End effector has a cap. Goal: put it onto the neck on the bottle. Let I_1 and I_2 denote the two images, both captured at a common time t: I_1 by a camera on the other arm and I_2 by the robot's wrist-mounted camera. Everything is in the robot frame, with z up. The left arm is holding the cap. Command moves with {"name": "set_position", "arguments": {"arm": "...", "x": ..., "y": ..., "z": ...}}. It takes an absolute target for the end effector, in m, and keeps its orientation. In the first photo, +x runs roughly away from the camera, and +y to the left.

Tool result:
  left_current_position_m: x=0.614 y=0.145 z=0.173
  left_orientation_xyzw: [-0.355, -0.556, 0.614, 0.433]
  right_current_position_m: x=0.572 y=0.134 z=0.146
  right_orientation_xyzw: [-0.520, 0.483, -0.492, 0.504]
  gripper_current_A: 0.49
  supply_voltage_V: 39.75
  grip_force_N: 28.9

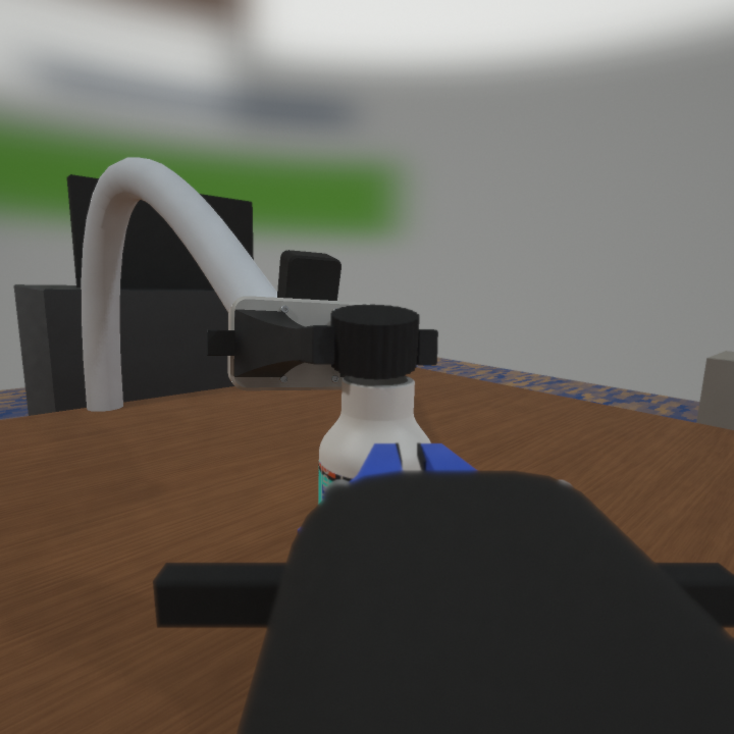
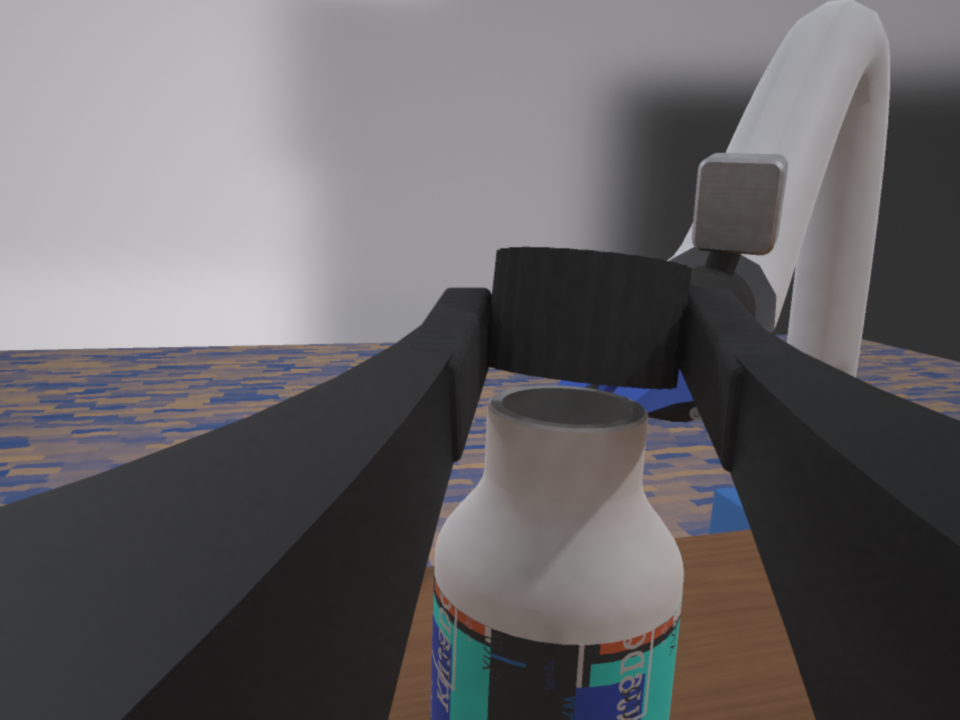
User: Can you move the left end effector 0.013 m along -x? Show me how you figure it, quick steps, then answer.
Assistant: Now at x=0.614 y=0.145 z=0.173
Move by x=-0.013 y=0.000 z=0.000
x: 0.614 - 0.013 = 0.601
y: 0.145 + 0.000 = 0.145
z: 0.173 + 0.000 = 0.173
Answer: {"name": "set_position", "arguments": {"arm": "left", "x": 0.601, "y": 0.145, "z": 0.173}}
